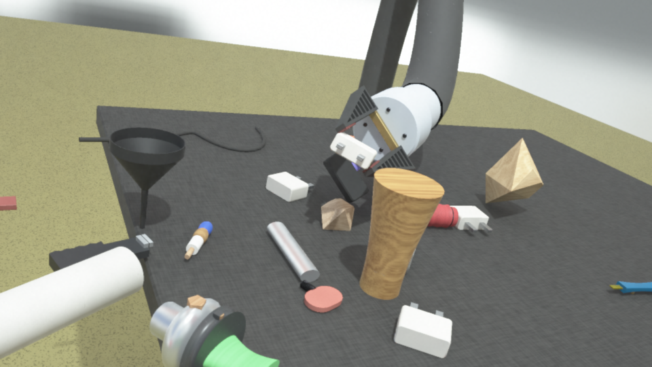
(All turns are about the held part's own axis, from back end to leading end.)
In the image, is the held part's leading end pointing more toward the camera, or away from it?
Toward
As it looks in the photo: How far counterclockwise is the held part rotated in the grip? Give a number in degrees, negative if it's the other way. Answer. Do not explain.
28.3
